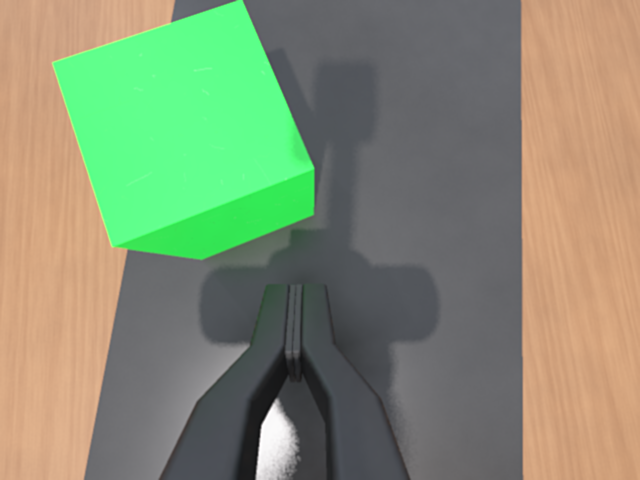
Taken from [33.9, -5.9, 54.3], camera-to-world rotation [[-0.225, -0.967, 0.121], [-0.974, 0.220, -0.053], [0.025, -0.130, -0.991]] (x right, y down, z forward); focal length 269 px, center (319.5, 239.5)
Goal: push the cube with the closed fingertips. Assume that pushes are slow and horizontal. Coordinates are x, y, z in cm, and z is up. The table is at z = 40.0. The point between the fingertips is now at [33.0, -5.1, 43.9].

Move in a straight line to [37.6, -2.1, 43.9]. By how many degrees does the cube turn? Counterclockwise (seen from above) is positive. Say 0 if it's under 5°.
-23

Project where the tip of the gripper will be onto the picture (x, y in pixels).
[199, 203]

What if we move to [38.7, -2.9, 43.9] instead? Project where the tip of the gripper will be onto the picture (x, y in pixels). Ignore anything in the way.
[214, 175]

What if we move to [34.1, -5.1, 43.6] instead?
[291, 273]

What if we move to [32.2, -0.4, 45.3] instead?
[155, 367]
